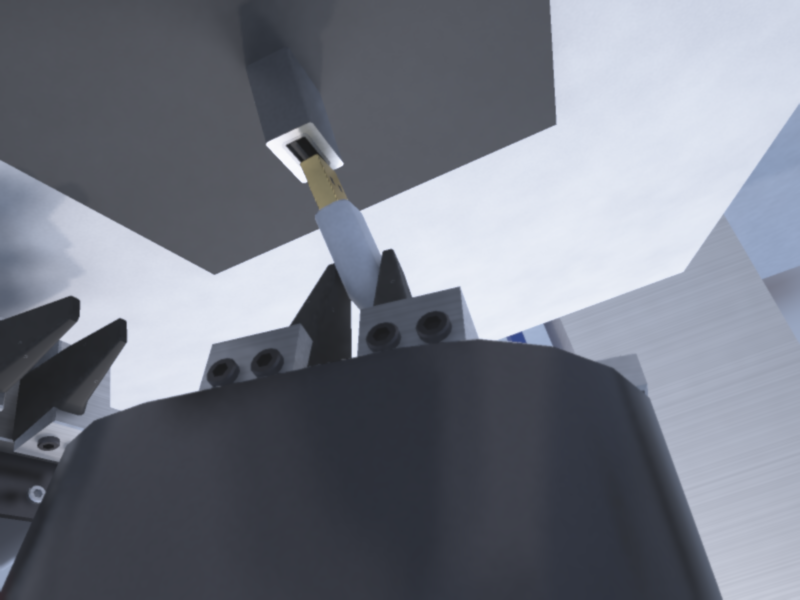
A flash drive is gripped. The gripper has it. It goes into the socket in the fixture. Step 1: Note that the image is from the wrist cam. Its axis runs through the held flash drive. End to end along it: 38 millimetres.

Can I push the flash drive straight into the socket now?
Not yet. Tilt the flash drive's tail end 6° to the left and 7° nearer to the camera, pivoting on its leading end. Shift the flash drive 1.5 mm to the left and 4.0 mm nearer to the camera. Then push it straight in.

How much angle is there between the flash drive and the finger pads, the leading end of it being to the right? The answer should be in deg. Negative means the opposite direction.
-14

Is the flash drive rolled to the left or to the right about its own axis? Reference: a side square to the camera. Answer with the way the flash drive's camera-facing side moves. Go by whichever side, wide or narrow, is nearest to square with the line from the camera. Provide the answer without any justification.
left
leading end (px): [317, 167]
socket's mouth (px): [306, 154]
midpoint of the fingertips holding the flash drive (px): [366, 268]
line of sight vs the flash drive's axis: 63°
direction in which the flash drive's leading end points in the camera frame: [-0.40, -0.89, 0.21]
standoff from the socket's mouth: 1.2 mm
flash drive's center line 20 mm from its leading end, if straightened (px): [341, 244]
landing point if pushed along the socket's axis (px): [316, 163]
